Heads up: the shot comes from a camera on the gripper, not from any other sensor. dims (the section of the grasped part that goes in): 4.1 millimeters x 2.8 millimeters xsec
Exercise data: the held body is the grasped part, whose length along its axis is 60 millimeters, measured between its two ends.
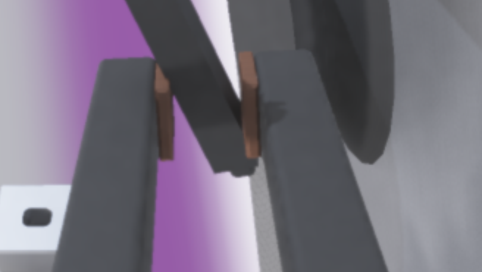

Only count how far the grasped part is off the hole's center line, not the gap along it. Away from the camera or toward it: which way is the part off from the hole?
away

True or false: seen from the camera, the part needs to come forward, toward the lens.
True

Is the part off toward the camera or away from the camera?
away from the camera

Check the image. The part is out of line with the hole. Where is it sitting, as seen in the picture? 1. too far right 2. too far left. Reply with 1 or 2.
1

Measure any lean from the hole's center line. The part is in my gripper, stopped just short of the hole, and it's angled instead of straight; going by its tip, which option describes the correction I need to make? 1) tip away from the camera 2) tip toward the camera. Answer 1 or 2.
1

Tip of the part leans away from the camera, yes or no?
No

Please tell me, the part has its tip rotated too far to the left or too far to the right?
Too far to the right.

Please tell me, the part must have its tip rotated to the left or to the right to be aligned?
To the left.

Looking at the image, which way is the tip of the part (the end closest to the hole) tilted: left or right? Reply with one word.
right
